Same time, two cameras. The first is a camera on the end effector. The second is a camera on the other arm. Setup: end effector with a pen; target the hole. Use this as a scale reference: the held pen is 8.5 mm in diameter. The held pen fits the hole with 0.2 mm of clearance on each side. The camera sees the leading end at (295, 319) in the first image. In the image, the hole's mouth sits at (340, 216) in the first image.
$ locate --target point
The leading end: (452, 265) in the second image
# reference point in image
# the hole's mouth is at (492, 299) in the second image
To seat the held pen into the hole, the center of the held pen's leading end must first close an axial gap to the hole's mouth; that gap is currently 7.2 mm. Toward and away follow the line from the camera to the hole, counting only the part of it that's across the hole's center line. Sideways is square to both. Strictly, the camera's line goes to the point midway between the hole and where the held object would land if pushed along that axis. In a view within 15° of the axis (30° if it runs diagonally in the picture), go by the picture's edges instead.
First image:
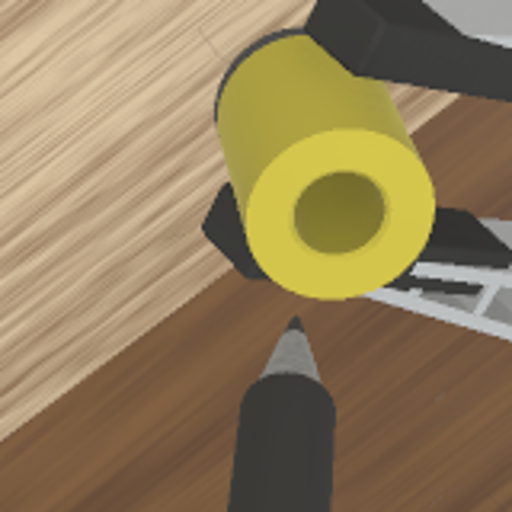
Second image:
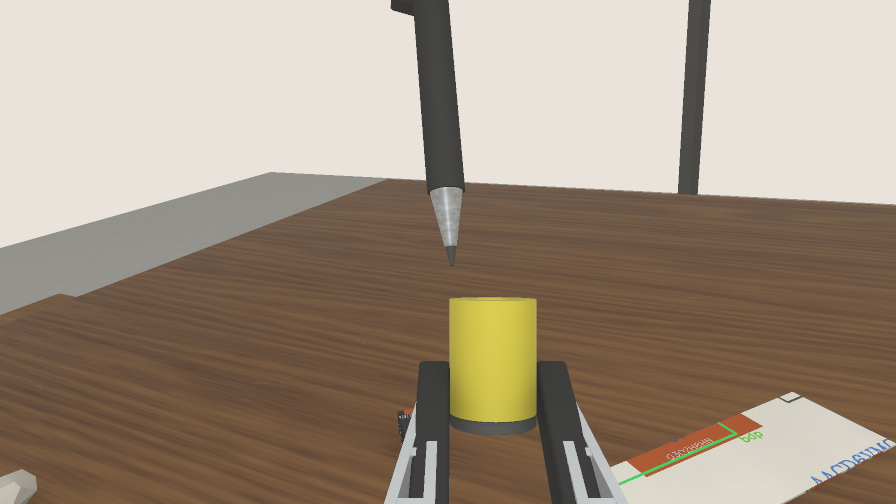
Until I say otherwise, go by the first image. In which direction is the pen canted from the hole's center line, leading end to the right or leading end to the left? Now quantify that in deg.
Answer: 10° right
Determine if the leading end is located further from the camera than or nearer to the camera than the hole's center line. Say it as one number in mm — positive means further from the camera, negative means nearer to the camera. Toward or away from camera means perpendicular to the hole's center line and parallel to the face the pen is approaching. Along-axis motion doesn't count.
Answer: 5
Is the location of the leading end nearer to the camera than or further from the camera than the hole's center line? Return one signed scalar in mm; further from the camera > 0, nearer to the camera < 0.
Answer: 5
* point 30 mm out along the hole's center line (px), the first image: (400, 376)
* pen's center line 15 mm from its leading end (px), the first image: (288, 402)
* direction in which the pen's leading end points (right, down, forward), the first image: [0.15, -0.53, 0.84]
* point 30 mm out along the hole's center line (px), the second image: (492, 159)
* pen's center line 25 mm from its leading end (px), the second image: (443, 156)
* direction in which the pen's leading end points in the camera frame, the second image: [0.08, 0.98, -0.20]
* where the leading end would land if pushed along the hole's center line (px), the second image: (452, 298)
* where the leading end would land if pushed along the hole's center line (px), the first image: (284, 283)
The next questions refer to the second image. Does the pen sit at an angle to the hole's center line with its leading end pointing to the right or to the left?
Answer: right
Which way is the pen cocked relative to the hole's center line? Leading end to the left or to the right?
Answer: right
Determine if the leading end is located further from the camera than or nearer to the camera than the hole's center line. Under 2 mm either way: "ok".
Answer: ok
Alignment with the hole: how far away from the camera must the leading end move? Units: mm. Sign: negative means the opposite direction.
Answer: -1
